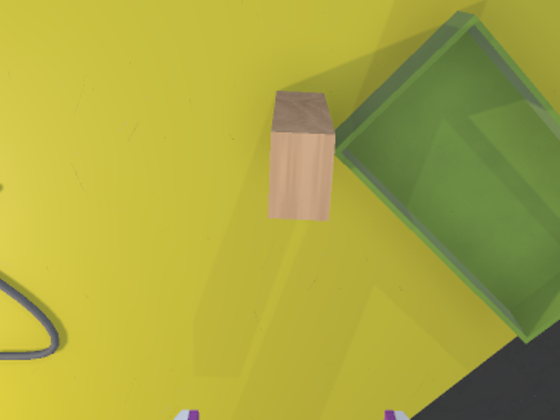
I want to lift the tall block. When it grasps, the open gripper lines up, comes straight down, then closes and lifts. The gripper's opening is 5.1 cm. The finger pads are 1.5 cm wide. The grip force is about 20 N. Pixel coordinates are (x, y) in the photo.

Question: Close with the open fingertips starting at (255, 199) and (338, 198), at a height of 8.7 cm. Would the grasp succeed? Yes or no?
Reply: Yes
